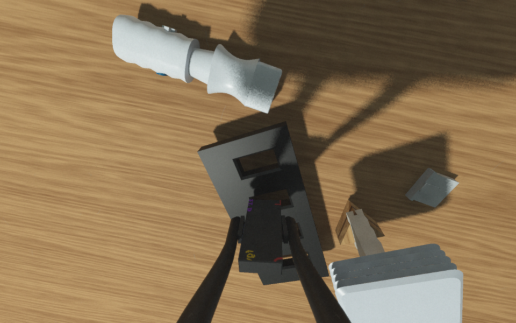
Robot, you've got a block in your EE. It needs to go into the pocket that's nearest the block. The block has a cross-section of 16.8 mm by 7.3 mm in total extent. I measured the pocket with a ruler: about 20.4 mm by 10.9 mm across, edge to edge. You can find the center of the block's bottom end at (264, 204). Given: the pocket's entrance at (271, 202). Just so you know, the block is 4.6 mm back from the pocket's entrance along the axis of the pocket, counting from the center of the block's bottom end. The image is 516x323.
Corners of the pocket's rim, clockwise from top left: (251, 198), (286, 190), (291, 205), (257, 213)
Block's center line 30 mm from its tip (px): (261, 251)
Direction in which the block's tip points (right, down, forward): [0.08, -0.46, 0.89]
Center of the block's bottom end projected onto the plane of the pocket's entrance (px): (265, 199)
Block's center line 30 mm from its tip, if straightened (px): (261, 251)
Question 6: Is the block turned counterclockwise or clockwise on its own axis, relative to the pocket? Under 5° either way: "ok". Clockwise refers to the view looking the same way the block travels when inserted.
Clockwise
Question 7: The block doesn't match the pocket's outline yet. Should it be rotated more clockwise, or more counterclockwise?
It should be rotated more counterclockwise.
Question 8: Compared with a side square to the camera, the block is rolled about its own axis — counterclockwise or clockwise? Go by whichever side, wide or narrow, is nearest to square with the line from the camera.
Counterclockwise
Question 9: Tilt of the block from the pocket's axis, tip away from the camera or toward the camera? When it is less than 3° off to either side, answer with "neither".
neither
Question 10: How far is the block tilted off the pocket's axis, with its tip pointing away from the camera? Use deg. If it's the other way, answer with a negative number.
-1
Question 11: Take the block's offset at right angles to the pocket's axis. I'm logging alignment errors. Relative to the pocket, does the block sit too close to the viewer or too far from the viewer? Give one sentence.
It sits too close to the viewer.
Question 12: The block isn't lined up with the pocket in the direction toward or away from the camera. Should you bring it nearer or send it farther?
Farther
